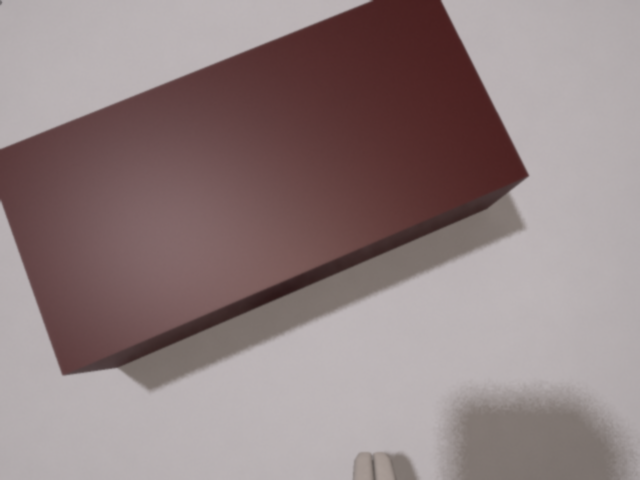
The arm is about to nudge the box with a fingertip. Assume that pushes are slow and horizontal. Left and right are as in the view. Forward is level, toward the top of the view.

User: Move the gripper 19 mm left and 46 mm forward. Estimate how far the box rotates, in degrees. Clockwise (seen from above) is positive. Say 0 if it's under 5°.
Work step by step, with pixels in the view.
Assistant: The push goes from (371, 457) to (277, 221).
In the view, it goes mostly up.
The center of mass is at (263, 185). Projected to the push's height, it's at (260, 177).
The push's line passes through the center of mass.
Pushing up, through the center of mass, slides it with almost no turn.
Answer: 0
